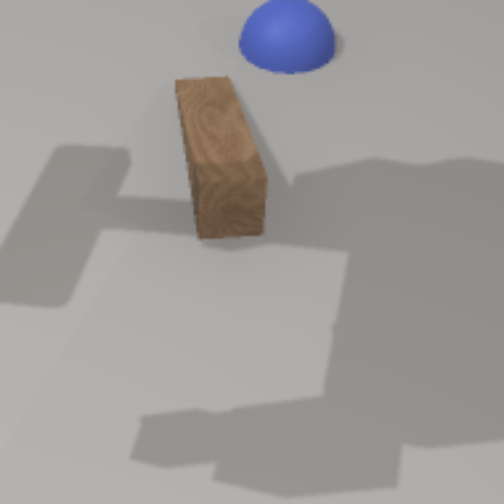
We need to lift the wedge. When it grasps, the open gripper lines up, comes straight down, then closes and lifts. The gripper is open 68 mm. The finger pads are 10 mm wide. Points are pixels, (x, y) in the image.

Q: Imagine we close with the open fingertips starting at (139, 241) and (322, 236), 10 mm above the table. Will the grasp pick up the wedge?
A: No
